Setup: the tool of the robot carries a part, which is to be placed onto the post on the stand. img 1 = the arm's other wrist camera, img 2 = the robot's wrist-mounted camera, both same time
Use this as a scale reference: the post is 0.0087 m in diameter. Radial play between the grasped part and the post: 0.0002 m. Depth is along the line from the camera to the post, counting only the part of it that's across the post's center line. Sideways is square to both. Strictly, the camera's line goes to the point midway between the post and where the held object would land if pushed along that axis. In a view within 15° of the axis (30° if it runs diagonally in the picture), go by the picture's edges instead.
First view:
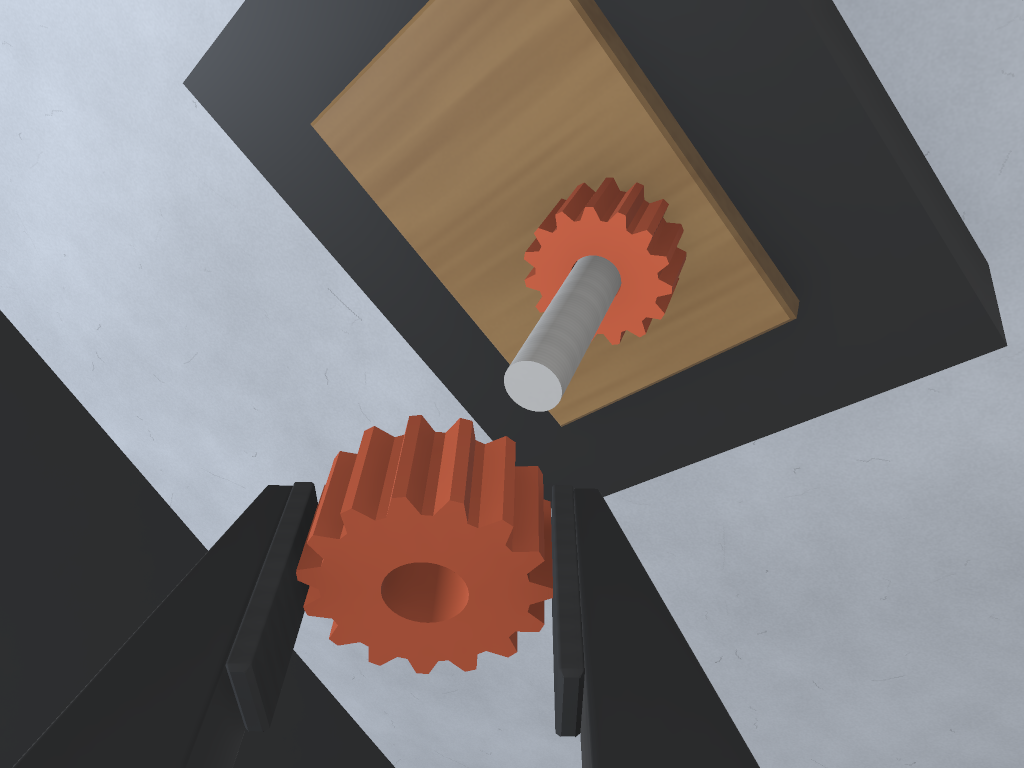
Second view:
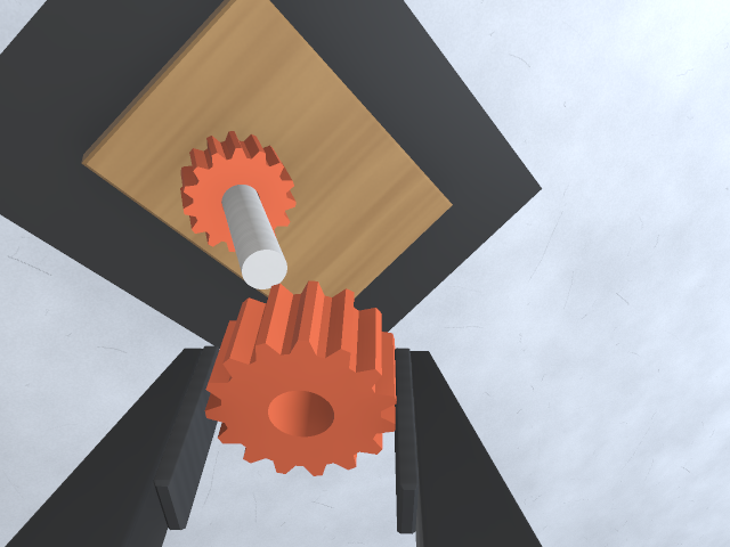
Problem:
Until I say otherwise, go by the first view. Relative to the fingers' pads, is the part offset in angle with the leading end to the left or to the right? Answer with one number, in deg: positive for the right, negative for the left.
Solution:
0

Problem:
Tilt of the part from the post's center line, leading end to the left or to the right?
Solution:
left

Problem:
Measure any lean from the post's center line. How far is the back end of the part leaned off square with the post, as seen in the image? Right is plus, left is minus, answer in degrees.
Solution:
16°

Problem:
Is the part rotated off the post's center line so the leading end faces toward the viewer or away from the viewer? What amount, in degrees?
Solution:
away, 11°

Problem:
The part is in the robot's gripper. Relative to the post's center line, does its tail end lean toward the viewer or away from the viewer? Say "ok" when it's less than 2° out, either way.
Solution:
toward

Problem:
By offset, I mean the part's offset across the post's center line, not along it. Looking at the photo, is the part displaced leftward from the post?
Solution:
Yes

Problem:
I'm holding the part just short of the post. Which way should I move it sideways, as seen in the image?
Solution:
Right.
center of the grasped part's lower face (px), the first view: (437, 506)
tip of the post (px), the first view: (532, 386)
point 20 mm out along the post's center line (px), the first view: (479, 477)
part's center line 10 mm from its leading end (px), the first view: (428, 569)
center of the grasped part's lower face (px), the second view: (310, 350)
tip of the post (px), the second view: (264, 269)
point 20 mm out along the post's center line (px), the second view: (285, 328)
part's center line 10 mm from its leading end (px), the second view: (303, 397)
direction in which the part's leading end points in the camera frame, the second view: [0.02, -0.55, 0.83]
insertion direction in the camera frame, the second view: [-0.31, -0.49, 0.82]
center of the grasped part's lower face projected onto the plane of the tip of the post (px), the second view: (278, 269)
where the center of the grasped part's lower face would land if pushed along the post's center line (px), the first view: (515, 381)

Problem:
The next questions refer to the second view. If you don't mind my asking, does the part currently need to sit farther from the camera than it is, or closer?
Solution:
closer

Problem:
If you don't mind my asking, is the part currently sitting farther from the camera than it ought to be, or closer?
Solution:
farther

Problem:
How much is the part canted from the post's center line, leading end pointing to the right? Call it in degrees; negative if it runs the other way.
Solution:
19

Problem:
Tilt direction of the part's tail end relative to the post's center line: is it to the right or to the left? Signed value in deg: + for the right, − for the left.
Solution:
-19
